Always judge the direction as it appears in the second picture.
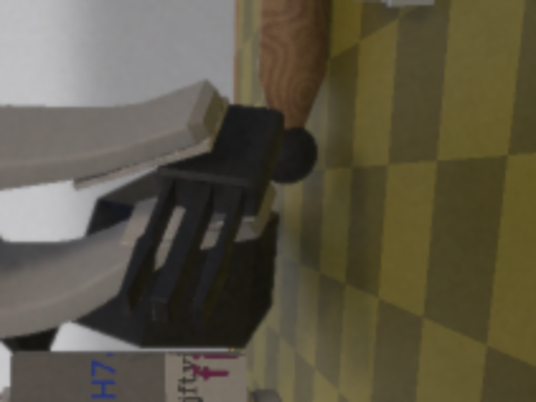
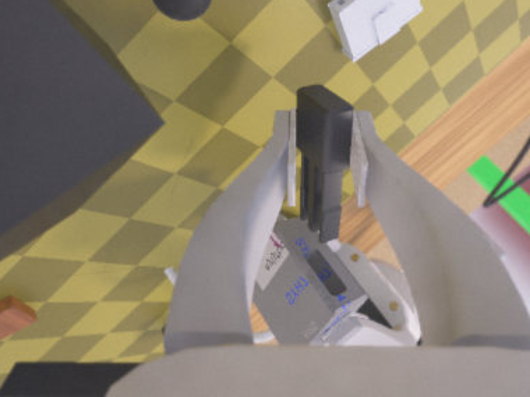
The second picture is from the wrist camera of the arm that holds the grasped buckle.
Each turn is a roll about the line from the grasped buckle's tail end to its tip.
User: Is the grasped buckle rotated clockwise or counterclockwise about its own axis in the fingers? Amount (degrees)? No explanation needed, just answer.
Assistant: 27° counterclockwise
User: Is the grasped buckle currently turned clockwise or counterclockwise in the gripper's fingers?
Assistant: counterclockwise
